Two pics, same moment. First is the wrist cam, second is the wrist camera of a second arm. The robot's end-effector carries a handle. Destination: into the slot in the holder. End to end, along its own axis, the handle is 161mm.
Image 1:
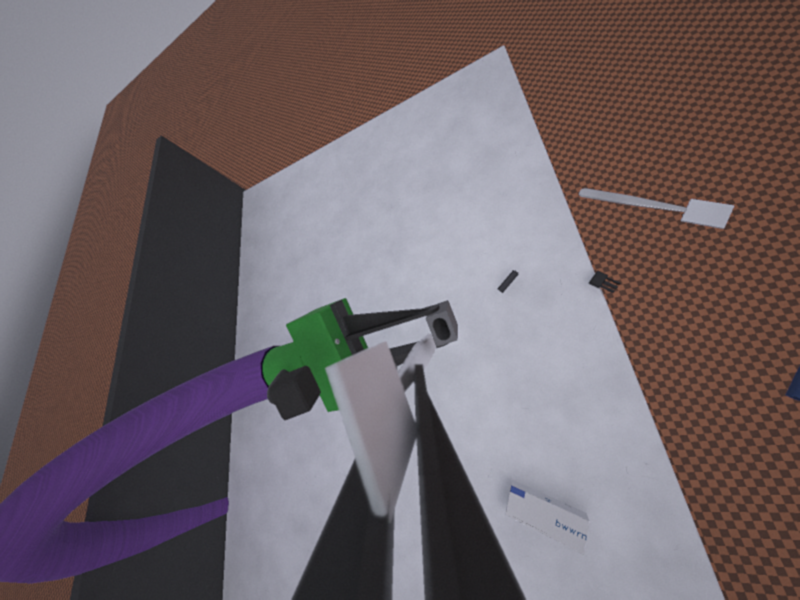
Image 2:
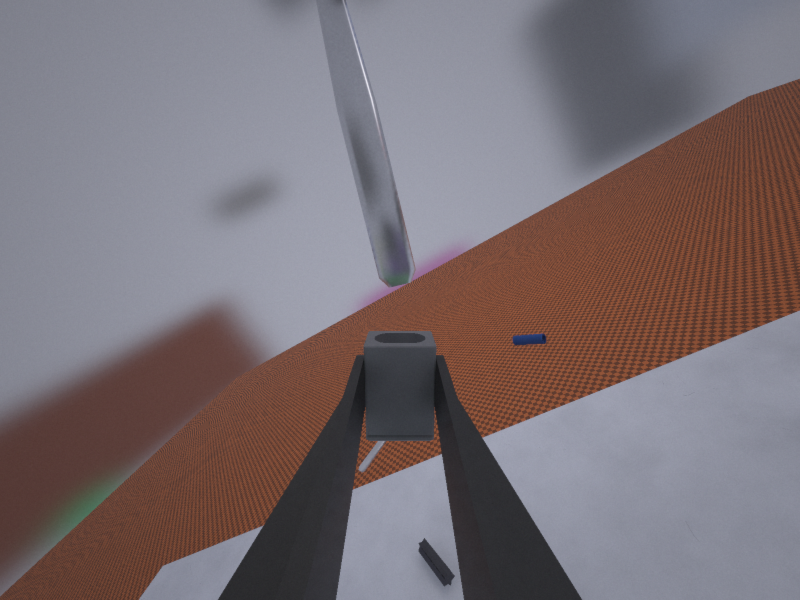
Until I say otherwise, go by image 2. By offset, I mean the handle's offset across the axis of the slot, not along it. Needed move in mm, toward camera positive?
-6.8 mm
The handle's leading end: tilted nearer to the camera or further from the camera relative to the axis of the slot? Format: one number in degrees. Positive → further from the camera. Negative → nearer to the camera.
-6
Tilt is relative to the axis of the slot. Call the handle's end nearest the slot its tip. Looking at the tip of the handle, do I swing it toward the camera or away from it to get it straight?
Away
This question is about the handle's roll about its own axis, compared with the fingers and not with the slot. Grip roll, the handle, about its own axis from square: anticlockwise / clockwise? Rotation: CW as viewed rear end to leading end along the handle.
Anticlockwise
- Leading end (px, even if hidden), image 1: [431, 341]
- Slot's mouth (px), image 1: [441, 329]
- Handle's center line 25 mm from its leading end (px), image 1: [427, 346]
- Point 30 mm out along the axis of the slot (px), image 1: [438, 343]
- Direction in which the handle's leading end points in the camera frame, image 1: [0.19, 0.03, 0.98]
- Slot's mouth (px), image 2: [399, 337]
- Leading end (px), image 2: [400, 284]
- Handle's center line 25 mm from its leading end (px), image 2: [382, 214]
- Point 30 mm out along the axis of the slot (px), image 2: [399, 260]
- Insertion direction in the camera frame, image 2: [0.00, 0.98, 0.20]
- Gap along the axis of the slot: 2.19 cm
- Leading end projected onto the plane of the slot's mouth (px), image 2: [400, 343]
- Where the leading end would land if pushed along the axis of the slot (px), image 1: [433, 331]
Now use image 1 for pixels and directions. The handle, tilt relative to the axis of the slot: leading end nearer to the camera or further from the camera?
Further
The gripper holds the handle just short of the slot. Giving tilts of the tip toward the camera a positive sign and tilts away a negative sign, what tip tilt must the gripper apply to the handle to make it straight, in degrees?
+15°
